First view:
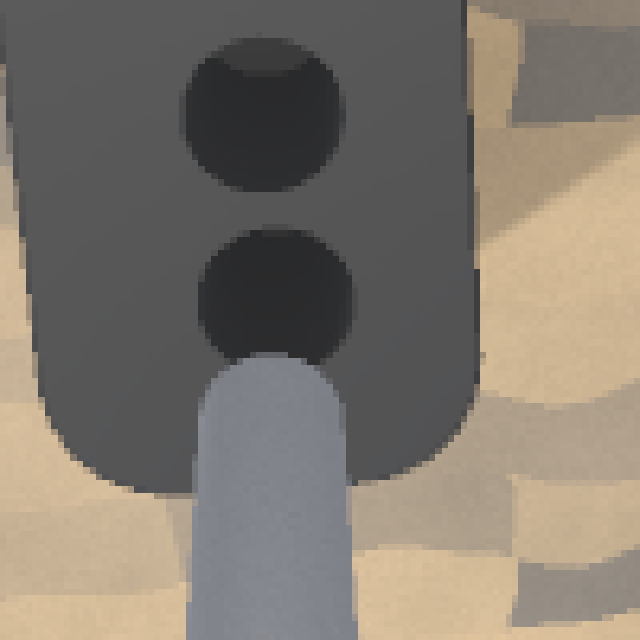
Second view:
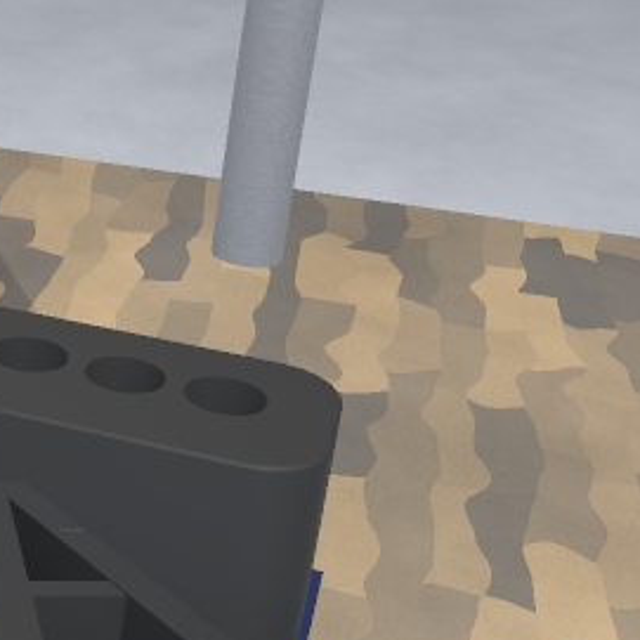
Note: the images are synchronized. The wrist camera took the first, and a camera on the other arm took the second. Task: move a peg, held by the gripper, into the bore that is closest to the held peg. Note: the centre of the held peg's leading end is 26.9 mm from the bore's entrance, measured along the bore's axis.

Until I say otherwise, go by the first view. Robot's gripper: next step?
It's lined up and straight, so guide it straight in.
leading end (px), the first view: (271, 421)
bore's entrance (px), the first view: (276, 302)
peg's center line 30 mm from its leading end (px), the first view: (271, 593)
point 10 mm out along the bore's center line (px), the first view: (276, 343)
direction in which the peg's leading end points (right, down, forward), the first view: [0.00, -0.40, 0.91]
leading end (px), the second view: (246, 254)
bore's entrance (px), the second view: (225, 395)
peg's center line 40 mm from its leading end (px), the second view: (282, 18)
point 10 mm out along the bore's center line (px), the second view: (233, 344)
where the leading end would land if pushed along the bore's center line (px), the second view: (224, 396)
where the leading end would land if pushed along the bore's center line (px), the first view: (271, 302)

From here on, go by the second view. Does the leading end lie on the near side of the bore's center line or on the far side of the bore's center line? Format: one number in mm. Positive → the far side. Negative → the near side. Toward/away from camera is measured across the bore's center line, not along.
-0.5
